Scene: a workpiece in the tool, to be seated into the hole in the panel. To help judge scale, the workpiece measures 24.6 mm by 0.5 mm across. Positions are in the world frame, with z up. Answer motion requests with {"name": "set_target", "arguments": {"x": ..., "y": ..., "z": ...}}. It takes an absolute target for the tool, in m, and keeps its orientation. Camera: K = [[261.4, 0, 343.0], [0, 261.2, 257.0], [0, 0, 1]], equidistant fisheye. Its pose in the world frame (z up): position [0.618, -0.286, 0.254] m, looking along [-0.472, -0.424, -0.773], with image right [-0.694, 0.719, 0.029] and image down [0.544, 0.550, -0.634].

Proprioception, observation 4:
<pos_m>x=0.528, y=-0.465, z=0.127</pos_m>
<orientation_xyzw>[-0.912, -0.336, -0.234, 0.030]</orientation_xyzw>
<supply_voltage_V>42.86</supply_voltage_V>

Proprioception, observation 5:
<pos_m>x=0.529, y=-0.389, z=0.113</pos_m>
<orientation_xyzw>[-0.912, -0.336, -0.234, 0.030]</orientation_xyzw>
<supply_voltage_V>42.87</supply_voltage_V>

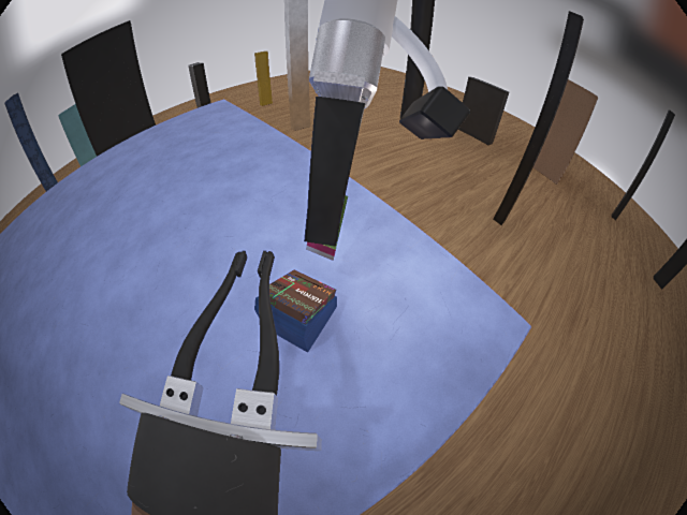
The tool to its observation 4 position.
{"name": "set_target", "arguments": {"x": 0.528, "y": -0.465, "z": 0.127}}

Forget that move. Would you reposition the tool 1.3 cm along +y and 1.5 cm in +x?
{"name": "set_target", "arguments": {"x": 0.544, "y": -0.376, "z": 0.113}}

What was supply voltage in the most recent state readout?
42.87 V
